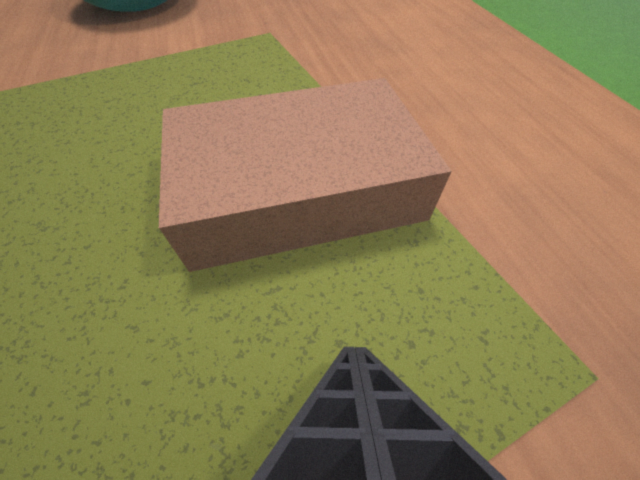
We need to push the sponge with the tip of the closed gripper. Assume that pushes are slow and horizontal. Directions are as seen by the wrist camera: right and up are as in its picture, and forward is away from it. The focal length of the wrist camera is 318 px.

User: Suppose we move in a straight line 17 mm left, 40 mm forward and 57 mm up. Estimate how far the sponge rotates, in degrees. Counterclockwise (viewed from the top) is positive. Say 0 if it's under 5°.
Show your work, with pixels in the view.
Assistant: The push goes from (353, 362) to (304, 195).
In the view, it goes mostly up.
The center of mass is at (297, 165). Projected to the push's height, it's at (297, 176).
The push's line passes through the center of mass.
Pushing up, through the center of mass, slides it with almost no turn.
Answer: 0

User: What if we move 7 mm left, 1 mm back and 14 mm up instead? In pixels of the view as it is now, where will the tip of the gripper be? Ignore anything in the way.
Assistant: (329, 318)

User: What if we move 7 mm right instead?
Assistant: (377, 362)
